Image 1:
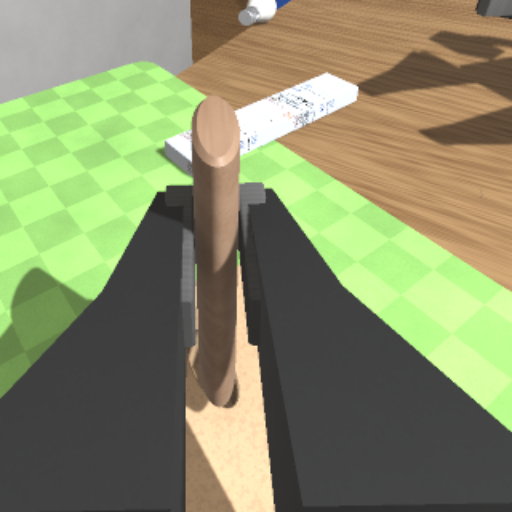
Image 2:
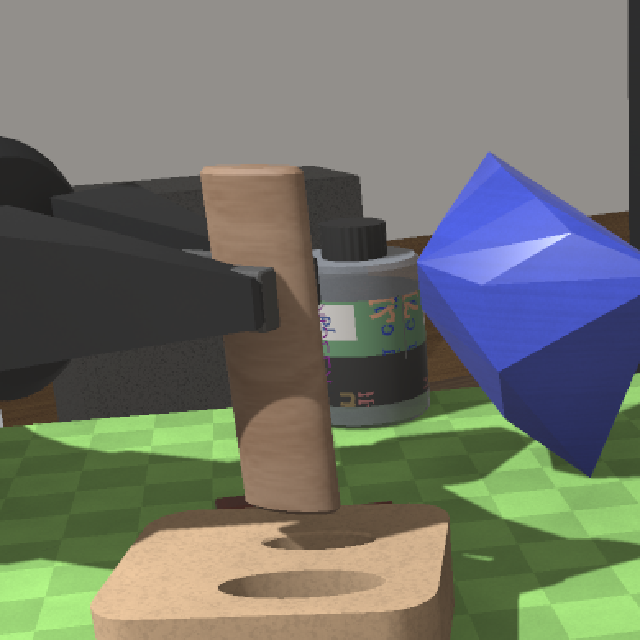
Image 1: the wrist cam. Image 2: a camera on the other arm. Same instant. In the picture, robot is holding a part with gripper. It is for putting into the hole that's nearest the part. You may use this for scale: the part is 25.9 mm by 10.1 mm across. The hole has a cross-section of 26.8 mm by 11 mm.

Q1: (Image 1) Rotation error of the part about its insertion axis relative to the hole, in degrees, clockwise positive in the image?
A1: +23
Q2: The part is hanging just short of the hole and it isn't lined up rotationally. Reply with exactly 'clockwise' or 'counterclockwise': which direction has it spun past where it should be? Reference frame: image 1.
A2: clockwise
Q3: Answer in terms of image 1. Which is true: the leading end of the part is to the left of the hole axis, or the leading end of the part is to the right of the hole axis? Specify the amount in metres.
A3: right, 0.0018 m
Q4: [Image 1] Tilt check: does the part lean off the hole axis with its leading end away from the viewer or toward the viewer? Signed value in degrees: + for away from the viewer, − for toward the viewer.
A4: +1
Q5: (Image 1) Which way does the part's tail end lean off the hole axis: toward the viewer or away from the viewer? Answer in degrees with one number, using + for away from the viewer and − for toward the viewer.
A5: -1
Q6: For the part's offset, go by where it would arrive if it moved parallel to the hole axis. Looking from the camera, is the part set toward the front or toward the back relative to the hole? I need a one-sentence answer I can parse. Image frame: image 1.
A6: It is set toward the front.
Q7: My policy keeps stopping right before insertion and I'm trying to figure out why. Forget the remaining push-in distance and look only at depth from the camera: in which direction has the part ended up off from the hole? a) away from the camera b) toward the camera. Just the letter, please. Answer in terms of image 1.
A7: b
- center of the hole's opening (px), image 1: x=210, y=364
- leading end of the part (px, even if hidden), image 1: x=217, y=362
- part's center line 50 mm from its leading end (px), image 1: x=216, y=231
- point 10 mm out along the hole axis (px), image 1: x=210, y=342
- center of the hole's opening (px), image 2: x=319, y=540
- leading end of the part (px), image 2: x=293, y=507
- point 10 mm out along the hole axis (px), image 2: x=315, y=501
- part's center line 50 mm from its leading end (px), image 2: x=267, y=301
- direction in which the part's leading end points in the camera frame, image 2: [0.04, 0.93, 0.37]
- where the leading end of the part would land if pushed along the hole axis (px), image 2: x=296, y=540
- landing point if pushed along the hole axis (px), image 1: x=217, y=381
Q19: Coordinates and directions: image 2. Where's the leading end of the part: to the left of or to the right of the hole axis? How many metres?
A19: left, 0.0053 m
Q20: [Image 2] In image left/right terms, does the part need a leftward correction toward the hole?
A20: No
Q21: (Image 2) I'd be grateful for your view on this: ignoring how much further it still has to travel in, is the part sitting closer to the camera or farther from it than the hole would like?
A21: farther
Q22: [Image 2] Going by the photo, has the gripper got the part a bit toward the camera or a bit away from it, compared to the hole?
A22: A bit away from the camera, 1.4 mm.
